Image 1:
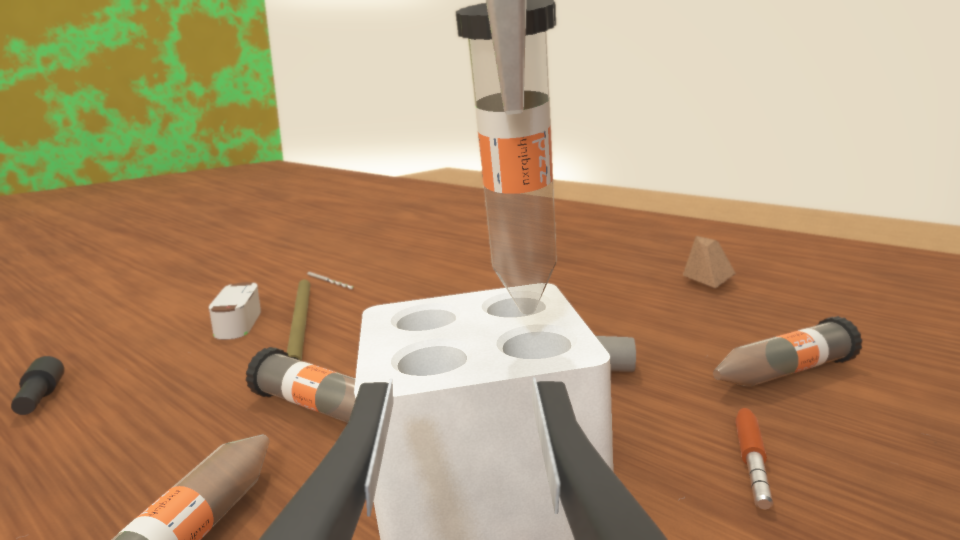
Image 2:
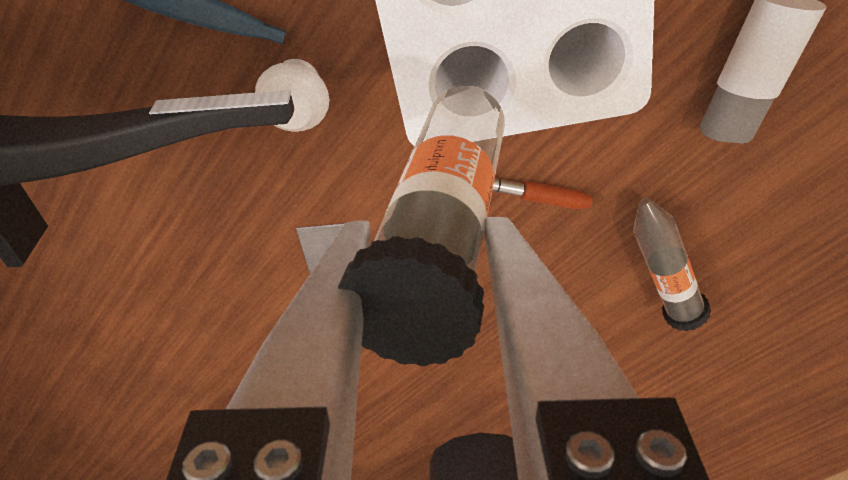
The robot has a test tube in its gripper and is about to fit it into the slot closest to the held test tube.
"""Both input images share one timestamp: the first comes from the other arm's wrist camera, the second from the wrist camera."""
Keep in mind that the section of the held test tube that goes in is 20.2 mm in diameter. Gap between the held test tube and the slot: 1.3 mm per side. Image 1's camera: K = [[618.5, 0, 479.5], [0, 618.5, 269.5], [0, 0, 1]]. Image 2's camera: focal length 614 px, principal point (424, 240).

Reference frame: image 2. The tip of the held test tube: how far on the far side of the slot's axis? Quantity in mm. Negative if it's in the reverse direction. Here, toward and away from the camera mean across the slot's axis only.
-2

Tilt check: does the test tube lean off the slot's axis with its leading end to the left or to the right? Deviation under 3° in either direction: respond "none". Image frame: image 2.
Right

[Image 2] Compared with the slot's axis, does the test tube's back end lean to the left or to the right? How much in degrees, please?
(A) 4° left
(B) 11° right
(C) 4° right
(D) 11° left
D
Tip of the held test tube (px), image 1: (527, 309)
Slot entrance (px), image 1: (536, 340)
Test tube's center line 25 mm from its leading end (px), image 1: (522, 241)
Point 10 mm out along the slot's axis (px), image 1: (534, 312)
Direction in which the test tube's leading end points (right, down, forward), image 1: [0.10, 0.86, 0.50]
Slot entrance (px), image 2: (472, 85)
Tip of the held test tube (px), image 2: (475, 94)
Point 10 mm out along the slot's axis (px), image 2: (474, 98)
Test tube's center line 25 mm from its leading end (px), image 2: (462, 134)
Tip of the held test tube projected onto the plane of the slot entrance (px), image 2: (472, 78)
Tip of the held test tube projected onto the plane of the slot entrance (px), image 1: (530, 341)
